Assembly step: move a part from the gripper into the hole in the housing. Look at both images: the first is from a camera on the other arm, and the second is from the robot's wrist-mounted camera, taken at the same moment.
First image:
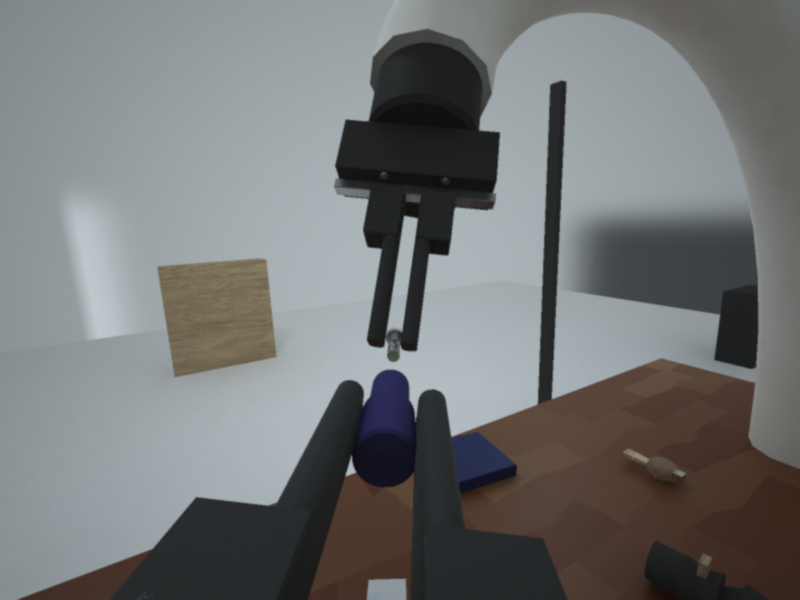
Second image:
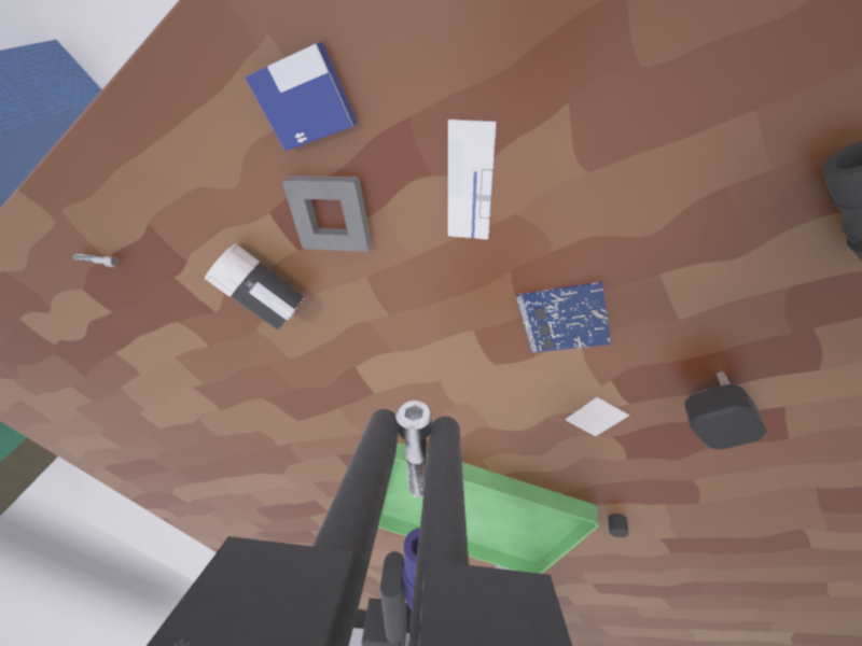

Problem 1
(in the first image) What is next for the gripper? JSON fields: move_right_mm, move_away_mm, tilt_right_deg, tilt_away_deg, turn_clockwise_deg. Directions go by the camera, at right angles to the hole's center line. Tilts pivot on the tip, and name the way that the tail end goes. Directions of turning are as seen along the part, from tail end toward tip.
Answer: {"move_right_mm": 0.0, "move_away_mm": -0.6, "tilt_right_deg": 0, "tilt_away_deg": 0, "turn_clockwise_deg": 0}
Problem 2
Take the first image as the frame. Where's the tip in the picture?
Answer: [393, 356]
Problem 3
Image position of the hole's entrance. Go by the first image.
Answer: [390, 386]
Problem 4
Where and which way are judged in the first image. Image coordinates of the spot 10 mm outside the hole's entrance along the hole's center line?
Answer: [391, 376]
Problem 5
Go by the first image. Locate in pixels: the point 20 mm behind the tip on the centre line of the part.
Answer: [394, 343]
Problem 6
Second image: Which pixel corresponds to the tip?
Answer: [418, 488]
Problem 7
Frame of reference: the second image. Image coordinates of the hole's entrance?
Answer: [421, 544]
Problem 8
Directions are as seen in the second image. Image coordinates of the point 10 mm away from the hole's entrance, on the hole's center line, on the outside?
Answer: [420, 531]
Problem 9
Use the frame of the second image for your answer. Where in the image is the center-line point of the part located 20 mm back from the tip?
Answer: [416, 450]
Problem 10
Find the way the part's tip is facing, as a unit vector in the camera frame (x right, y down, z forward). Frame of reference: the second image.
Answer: [0.01, 0.77, 0.64]
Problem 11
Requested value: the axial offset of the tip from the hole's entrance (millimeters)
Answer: 37
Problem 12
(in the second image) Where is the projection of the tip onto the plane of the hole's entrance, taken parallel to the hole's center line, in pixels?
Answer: [421, 543]
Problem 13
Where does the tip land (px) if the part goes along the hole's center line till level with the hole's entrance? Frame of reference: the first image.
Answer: [390, 387]
